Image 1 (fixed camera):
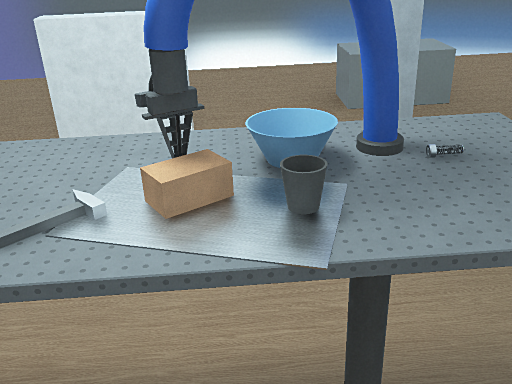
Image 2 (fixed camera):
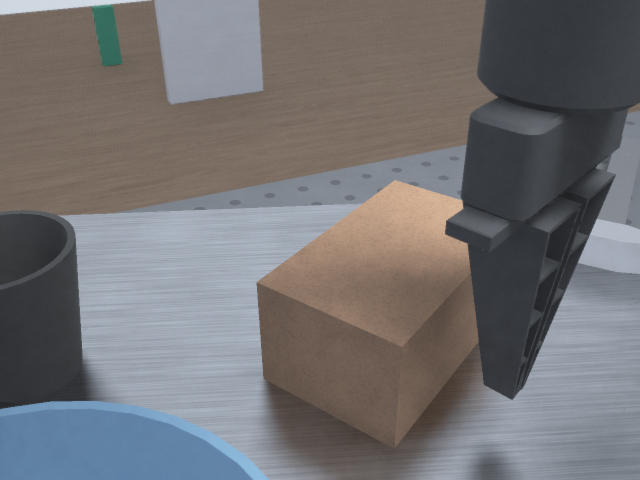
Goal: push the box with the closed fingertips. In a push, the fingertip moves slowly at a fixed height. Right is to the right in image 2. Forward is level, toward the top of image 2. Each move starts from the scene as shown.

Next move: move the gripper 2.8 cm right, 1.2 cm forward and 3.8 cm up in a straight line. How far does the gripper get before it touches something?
All the way

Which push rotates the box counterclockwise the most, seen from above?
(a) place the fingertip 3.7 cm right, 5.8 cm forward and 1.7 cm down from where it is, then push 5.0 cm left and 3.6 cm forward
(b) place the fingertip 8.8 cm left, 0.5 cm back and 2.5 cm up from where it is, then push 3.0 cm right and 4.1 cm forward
(a)

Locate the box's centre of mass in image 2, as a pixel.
(394, 296)

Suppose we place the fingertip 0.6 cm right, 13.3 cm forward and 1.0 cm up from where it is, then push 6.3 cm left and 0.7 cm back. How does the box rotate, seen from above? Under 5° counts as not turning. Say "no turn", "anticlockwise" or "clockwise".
anticlockwise

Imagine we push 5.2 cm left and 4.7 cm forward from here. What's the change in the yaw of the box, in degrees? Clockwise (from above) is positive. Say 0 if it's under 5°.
15

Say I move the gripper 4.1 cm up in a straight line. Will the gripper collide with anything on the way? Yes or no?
No

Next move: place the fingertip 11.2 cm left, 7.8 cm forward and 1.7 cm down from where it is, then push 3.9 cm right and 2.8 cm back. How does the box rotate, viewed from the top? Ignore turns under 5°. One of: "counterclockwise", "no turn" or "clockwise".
counterclockwise

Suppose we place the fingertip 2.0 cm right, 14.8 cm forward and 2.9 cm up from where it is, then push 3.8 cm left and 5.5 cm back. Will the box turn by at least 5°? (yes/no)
no

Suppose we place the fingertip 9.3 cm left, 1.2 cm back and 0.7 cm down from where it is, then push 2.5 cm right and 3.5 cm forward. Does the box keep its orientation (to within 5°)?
Yes

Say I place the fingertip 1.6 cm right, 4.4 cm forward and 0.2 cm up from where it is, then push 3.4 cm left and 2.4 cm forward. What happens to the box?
It slides, and turns counterclockwise by about 15° (seen from above).
